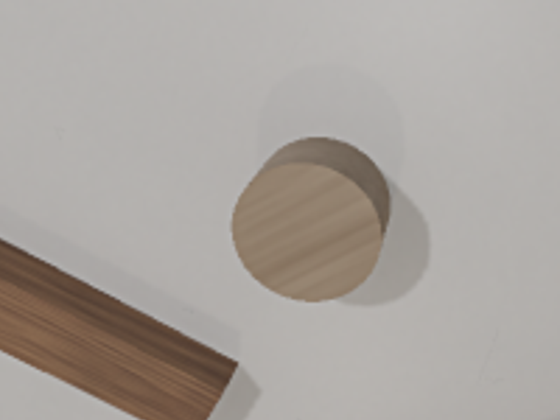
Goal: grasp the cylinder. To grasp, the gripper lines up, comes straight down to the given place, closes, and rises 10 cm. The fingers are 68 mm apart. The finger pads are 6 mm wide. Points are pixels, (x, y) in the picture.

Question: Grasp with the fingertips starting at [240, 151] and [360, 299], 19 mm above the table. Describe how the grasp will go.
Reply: It's held firmly, and lifts cleanly.
